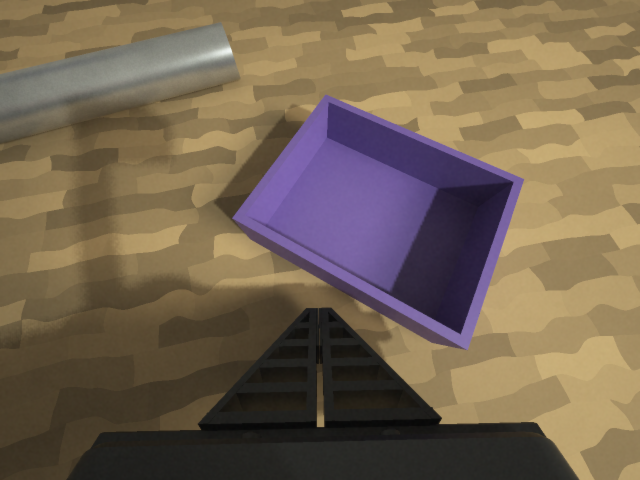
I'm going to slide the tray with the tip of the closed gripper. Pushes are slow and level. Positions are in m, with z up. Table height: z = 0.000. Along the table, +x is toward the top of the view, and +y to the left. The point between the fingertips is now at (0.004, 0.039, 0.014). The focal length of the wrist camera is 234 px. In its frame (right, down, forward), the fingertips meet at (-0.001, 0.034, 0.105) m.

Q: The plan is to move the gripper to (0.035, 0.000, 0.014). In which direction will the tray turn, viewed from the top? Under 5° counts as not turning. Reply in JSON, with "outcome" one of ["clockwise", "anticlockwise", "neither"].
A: {"outcome": "anticlockwise"}
